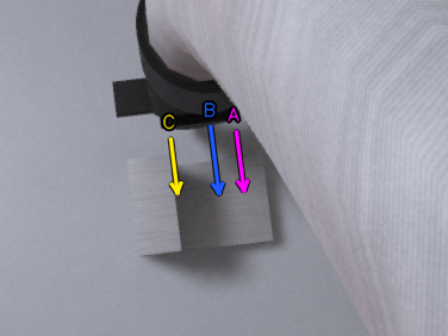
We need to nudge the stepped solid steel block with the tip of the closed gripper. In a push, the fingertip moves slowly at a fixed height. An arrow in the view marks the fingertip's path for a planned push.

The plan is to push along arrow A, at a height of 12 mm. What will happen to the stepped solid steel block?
It slides, and turns clockwise by about 20° (seen from above).
